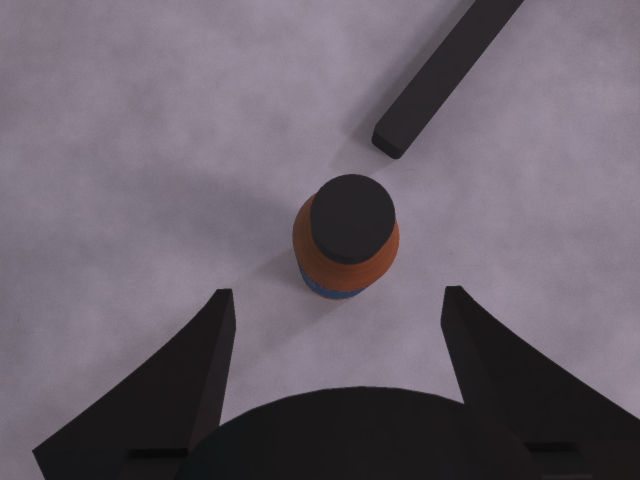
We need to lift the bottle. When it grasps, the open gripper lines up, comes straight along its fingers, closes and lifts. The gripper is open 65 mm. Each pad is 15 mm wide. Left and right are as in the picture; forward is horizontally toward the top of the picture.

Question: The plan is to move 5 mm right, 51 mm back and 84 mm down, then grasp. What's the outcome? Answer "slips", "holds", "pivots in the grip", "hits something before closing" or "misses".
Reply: misses

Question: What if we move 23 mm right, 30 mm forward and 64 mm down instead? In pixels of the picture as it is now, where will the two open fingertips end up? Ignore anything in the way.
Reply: (310, 244) and (455, 242)

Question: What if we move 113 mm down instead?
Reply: (268, 314) and (389, 313)

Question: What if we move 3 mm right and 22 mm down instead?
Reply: (254, 309) and (436, 306)

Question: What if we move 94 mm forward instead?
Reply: (242, 30) and (431, 29)
